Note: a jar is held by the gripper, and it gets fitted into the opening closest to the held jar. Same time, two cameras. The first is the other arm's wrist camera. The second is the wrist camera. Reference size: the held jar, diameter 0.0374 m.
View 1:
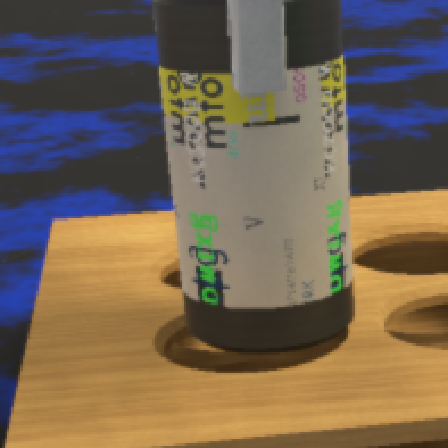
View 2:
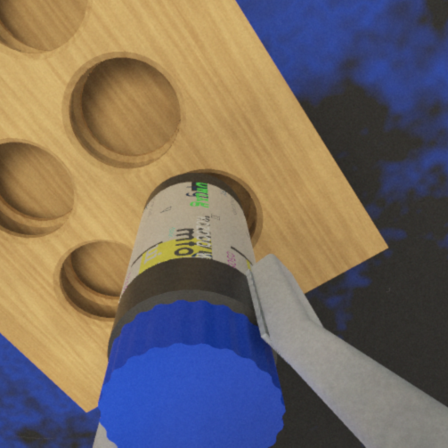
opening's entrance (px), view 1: (251, 333)
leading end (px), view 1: (271, 325)
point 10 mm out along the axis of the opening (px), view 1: (248, 291)
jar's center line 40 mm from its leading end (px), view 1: (257, 146)
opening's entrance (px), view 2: (206, 222)
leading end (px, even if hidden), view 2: (193, 217)
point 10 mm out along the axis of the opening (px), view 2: (206, 235)
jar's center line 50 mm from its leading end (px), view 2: (192, 301)
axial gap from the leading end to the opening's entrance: 0.5 mm
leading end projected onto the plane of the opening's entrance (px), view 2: (193, 217)
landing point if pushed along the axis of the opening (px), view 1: (271, 327)
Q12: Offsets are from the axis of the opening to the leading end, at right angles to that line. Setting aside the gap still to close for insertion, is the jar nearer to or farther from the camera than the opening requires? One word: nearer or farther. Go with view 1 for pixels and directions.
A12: farther
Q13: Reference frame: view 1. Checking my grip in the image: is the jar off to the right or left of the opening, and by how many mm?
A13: Right, 4.5 mm
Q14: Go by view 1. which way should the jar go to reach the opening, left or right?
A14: left
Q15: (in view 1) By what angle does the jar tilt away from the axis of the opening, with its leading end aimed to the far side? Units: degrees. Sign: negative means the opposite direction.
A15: -1
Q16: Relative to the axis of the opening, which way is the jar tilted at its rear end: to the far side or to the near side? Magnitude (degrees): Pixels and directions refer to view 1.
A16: far side, 1°
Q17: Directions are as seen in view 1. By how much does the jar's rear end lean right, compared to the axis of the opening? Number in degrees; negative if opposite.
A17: 0
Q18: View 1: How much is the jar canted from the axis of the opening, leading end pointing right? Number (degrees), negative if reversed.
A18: 0
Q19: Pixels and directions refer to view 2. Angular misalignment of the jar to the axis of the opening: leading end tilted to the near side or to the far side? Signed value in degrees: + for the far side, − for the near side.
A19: -1
